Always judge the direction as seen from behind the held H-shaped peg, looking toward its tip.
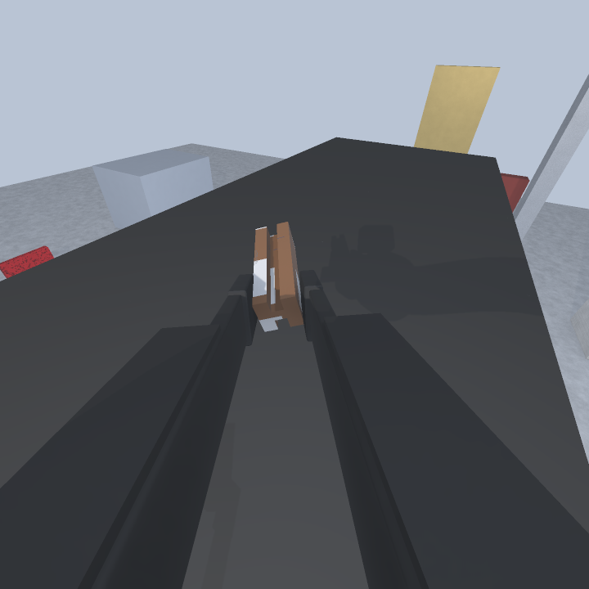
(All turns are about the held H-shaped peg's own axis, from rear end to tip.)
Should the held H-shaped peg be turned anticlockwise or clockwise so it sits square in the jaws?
clockwise

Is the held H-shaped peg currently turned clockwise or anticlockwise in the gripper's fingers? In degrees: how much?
anticlockwise, 11°
